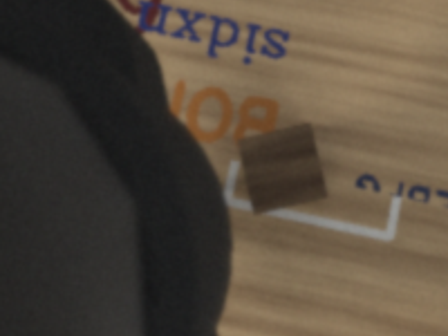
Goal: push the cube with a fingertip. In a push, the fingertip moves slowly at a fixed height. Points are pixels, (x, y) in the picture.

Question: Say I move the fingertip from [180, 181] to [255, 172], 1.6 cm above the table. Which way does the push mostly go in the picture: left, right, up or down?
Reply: right

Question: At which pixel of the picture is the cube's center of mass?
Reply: [282, 169]

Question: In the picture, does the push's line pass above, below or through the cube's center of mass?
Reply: Through it

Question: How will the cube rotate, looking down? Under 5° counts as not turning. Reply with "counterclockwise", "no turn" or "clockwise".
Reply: no turn
